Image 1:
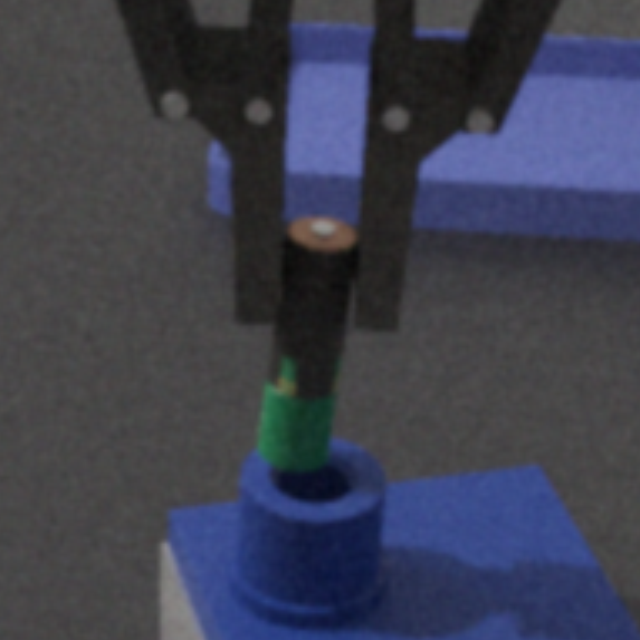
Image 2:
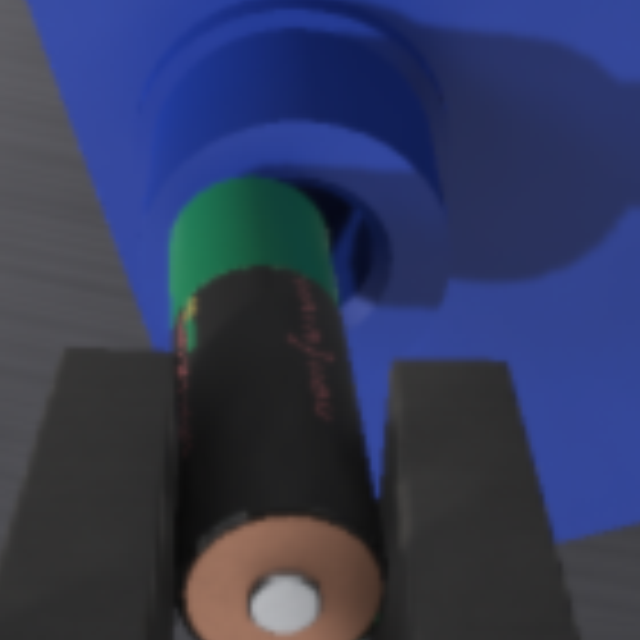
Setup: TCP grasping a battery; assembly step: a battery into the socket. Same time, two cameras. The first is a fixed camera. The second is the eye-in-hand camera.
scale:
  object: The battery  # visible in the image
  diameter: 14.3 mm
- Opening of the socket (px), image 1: (313, 477)
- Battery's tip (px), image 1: (293, 453)
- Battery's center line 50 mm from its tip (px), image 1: (322, 233)
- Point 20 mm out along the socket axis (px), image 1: (319, 393)
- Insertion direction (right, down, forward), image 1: [-0.06, 0.84, 0.53]
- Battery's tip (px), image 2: (248, 246)
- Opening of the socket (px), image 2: (295, 262)
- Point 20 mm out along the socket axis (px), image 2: (298, 384)
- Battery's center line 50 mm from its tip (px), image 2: (283, 595)
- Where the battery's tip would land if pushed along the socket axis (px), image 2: (248, 229)
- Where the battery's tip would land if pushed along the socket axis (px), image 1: (292, 465)
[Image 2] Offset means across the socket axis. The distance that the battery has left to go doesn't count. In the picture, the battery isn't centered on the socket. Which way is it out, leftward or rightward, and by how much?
Leftward, 4.3 mm
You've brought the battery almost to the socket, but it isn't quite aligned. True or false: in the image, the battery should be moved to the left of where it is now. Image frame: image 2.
False
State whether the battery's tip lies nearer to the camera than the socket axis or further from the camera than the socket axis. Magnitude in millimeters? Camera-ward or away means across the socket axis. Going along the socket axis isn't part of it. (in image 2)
Nearer, 3.6 mm
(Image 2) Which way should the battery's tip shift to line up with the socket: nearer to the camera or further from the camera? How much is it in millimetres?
Further, 3.6 mm
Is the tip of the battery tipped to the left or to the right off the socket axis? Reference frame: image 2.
Left
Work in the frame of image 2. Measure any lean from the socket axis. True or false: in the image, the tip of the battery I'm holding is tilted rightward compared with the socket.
False
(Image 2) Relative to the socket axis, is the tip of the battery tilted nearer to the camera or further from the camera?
Further
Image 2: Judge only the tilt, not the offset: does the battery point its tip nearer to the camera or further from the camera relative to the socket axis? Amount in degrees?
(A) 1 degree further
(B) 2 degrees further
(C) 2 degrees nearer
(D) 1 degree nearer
B
